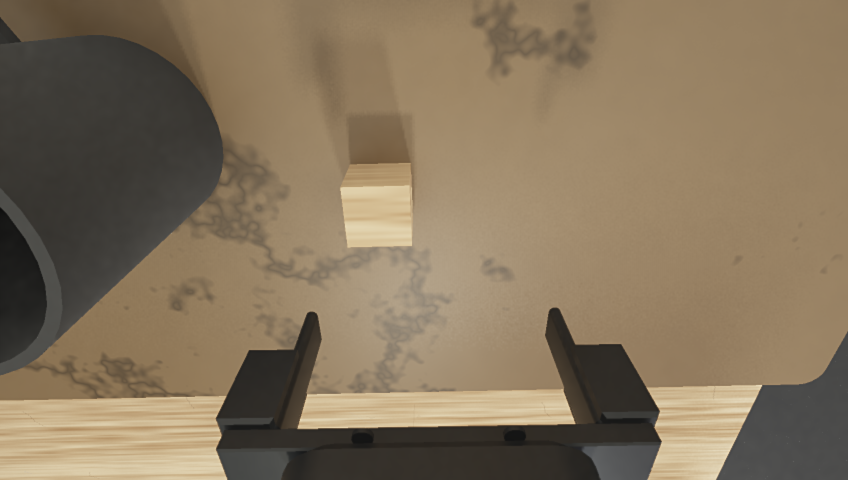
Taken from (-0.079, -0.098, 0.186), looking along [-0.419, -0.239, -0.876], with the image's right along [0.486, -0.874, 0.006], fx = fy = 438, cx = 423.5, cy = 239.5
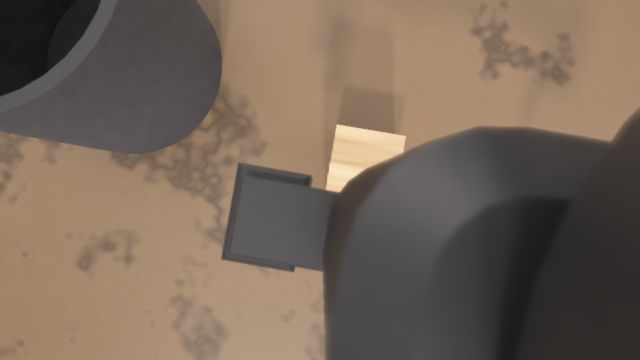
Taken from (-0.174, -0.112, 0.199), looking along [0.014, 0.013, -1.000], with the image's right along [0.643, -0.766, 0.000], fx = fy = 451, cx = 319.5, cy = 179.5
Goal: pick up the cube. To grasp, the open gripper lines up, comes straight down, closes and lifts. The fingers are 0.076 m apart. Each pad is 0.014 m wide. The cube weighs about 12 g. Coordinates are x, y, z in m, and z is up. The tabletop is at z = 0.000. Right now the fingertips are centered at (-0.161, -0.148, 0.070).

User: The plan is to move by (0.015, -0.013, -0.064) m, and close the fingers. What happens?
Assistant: A finger hits the cube on the way in.

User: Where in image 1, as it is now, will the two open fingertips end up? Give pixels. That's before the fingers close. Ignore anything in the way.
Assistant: (387, 223) and (553, 220)

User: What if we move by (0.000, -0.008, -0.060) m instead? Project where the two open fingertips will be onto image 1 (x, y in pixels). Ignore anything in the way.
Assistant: (363, 246) and (527, 244)

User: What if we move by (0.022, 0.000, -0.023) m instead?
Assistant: (356, 242) and (565, 239)
